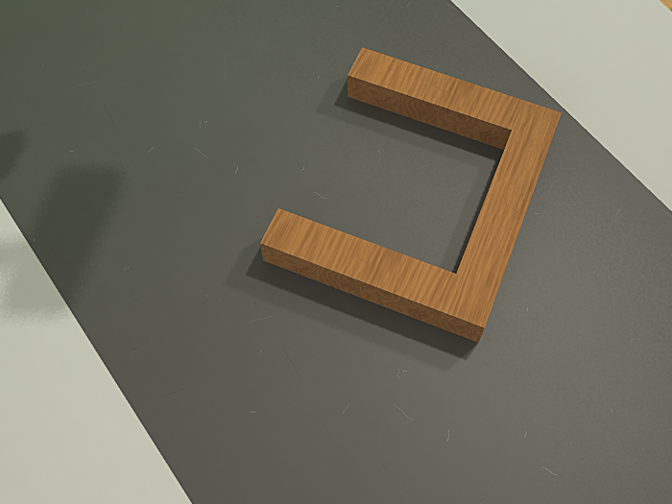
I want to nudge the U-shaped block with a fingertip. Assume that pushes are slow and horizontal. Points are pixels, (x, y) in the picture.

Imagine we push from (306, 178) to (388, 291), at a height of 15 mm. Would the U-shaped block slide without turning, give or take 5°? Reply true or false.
false
